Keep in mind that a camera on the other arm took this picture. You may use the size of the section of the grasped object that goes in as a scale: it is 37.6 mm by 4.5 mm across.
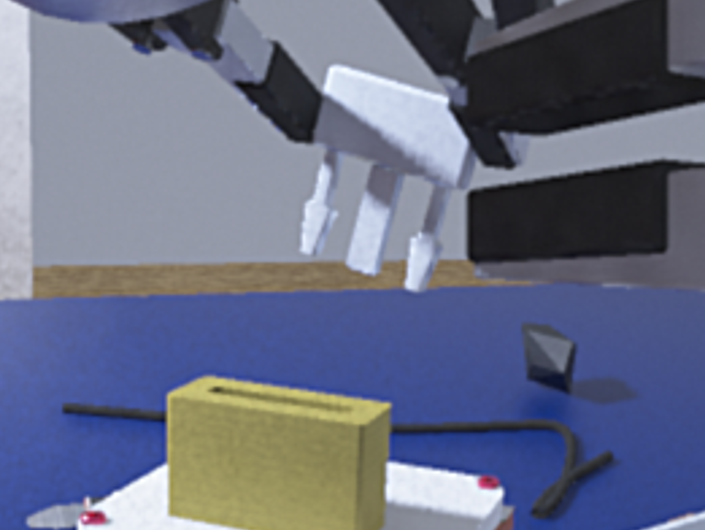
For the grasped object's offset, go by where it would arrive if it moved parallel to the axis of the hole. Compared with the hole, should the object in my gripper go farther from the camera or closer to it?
It should go closer to the camera.

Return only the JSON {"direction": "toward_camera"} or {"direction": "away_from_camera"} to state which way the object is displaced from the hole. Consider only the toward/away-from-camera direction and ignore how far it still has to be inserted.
{"direction": "away_from_camera"}

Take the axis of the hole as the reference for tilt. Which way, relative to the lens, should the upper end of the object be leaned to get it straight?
Away from the lens

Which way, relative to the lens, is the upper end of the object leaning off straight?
Toward the lens

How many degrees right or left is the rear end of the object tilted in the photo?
11° right.

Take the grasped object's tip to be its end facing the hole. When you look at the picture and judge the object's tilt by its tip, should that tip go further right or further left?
The tip should go further right.

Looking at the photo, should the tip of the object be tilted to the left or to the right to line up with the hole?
To the right.

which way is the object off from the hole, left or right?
right
